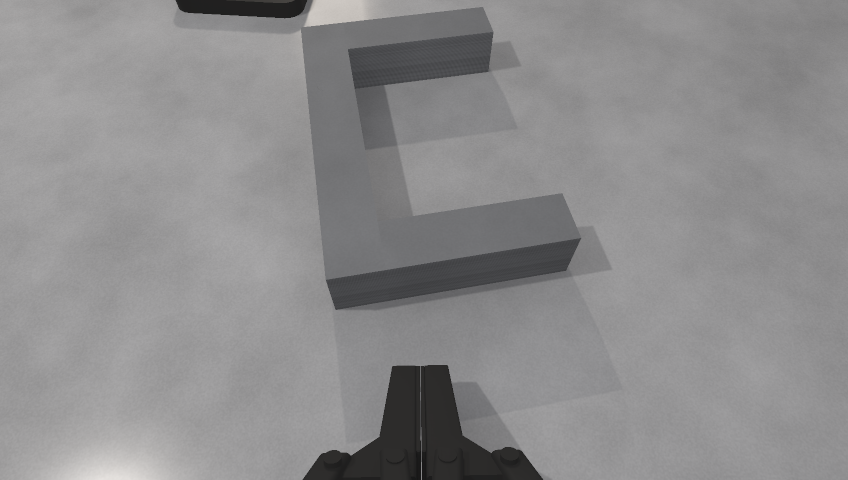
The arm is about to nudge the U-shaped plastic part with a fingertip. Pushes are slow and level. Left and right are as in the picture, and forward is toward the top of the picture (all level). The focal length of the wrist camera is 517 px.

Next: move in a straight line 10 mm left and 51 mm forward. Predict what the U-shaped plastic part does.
It slides along with almost no turn.
